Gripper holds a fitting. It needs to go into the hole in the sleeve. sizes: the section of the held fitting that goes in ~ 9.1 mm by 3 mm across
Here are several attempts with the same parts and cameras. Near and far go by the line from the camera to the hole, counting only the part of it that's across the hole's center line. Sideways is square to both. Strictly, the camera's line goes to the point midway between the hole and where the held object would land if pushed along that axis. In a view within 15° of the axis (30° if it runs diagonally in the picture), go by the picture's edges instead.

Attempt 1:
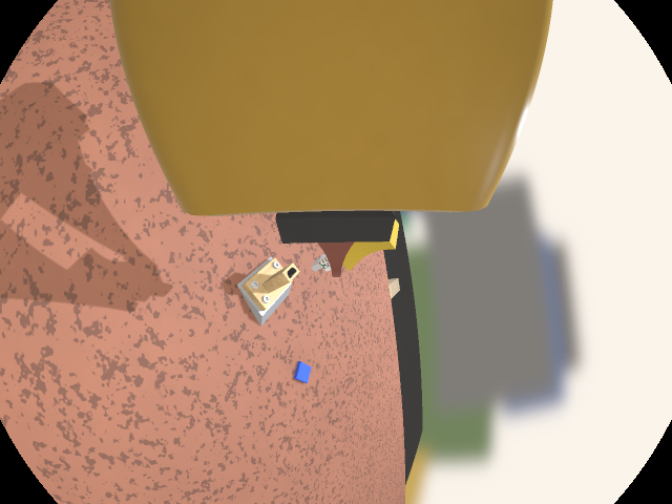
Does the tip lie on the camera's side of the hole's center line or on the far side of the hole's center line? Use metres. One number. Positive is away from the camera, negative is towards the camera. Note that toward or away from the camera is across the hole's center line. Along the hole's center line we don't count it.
-0.0167

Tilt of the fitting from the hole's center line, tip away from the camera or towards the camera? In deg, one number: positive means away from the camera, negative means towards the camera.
4

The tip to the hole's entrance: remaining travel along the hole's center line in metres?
0.0338 m

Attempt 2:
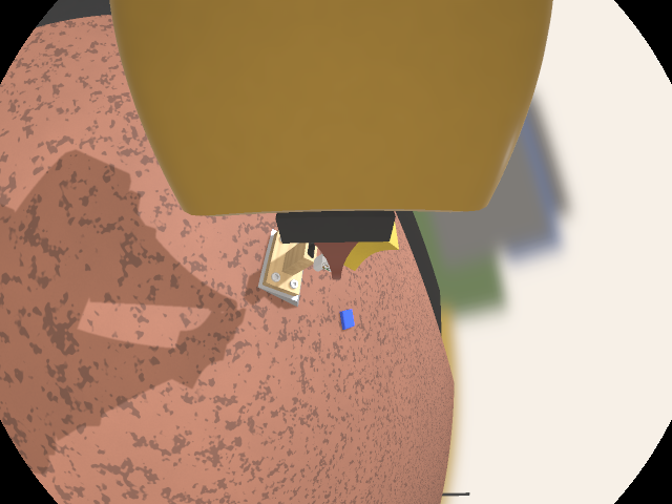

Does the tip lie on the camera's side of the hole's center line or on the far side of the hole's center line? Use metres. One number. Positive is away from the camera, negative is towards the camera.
-0.0077

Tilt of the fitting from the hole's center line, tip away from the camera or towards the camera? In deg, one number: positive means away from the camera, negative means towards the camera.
-4

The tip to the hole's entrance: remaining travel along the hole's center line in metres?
0.0047 m

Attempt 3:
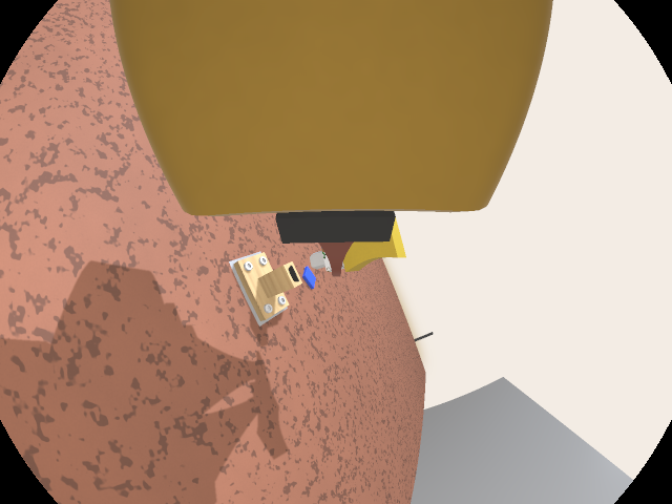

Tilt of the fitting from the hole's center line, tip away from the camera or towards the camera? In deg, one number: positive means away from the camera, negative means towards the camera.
0

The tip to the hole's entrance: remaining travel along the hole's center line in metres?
0.0159 m

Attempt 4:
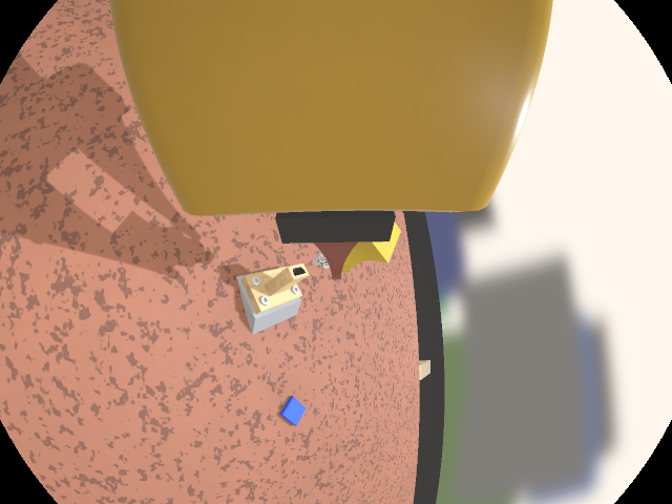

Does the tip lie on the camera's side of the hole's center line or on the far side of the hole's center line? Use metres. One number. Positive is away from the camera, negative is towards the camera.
0.0005

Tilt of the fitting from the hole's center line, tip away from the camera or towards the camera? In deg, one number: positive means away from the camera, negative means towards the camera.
18

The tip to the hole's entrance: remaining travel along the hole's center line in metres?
0.0154 m
